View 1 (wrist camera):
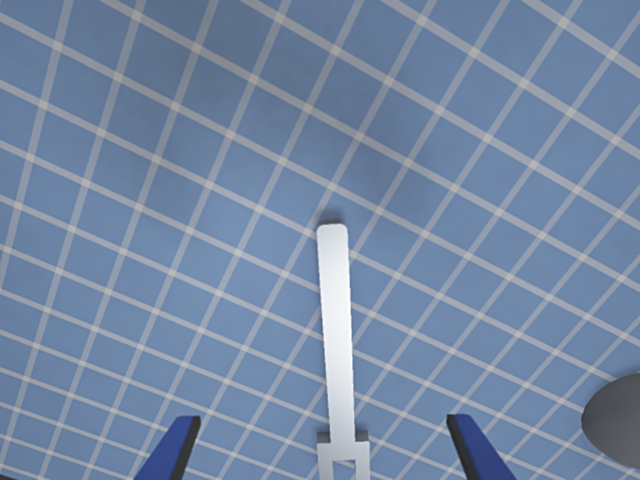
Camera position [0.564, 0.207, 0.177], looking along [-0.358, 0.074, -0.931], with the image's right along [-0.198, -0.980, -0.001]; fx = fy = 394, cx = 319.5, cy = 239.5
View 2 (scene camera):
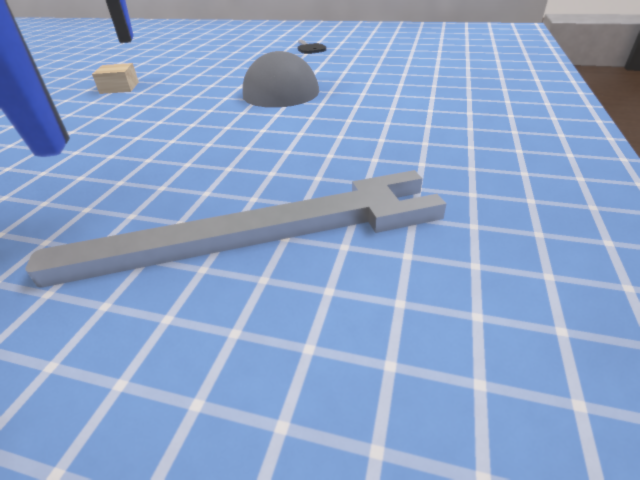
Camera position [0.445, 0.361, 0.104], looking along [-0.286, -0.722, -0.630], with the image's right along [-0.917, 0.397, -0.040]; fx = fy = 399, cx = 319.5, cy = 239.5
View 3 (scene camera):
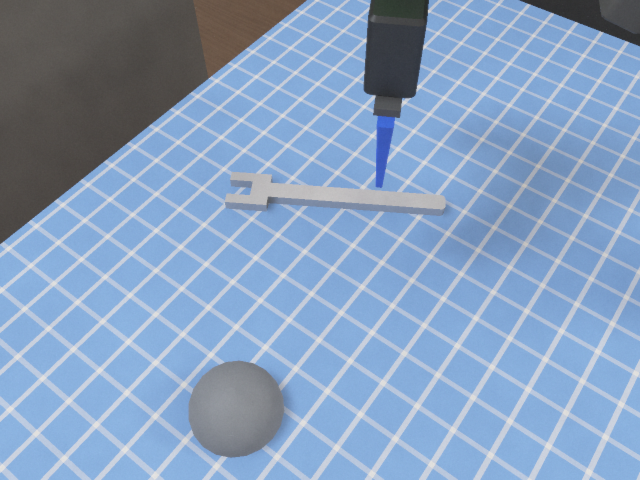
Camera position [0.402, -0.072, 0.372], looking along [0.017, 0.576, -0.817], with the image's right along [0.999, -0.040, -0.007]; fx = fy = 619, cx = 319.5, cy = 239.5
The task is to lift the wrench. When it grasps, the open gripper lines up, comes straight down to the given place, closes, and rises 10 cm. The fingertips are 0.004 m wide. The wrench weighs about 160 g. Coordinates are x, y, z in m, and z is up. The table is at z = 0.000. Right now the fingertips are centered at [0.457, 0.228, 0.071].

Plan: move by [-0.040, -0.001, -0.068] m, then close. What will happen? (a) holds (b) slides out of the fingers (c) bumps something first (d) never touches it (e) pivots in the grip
a

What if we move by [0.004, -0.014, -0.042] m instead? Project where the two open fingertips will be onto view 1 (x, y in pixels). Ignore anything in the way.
[254, 333] and [448, 331]

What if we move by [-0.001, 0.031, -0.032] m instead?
[153, 373] and [351, 372]

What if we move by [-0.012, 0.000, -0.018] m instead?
[222, 407] and [435, 405]
